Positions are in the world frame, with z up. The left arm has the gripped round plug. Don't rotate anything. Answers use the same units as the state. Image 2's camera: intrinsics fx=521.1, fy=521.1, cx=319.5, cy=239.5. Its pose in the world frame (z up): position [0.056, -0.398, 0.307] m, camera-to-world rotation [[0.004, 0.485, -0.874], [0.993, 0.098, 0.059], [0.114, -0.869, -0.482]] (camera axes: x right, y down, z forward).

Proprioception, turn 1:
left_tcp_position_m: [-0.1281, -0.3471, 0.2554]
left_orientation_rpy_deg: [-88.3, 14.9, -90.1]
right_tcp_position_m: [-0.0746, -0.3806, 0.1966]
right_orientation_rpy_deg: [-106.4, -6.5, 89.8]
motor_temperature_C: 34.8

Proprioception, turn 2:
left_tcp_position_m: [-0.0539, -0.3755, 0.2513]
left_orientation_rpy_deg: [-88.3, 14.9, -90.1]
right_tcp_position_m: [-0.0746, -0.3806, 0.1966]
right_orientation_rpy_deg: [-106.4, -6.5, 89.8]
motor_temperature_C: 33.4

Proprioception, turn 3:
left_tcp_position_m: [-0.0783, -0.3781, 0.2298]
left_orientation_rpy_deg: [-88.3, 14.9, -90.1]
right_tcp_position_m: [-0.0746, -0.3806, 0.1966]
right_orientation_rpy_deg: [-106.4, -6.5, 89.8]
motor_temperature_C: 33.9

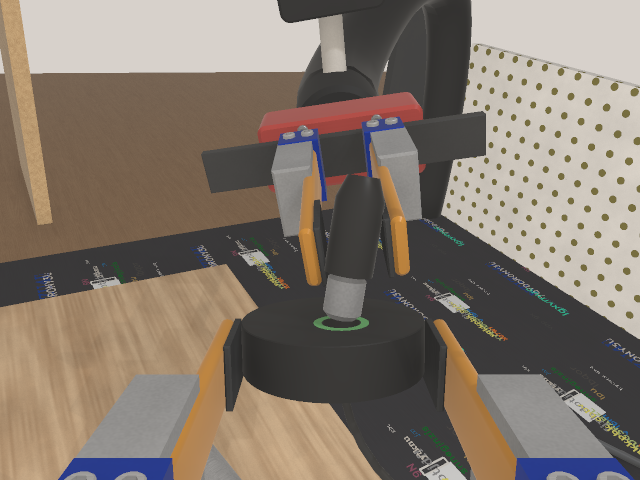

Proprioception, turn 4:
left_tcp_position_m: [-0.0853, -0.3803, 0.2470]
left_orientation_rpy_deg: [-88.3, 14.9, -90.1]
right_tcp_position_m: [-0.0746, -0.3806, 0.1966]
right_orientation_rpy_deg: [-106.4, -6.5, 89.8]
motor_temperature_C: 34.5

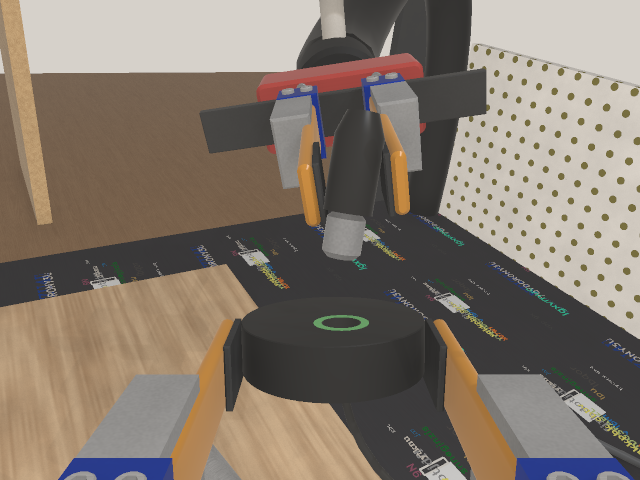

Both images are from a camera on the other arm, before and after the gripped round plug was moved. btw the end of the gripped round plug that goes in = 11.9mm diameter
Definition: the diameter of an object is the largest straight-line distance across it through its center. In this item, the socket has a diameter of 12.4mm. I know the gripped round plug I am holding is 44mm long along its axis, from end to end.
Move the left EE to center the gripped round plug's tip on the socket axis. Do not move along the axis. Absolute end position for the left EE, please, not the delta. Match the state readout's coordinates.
[-0.0872, -0.3801, 0.2462]

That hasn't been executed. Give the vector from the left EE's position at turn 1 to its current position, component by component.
[0.0428, -0.0332, -0.0084]

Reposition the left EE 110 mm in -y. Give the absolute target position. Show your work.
Now at [-0.0853, -0.3803, 0.2470]
Move by [0.0000, -0.1100, 0.0000]
x: -0.0853 + 0.0000 = -0.0853
y: -0.3803 - 0.1100 = -0.4903
z: 0.2470 + 0.0000 = 0.2470
Final answer: [-0.0853, -0.4903, 0.2470]
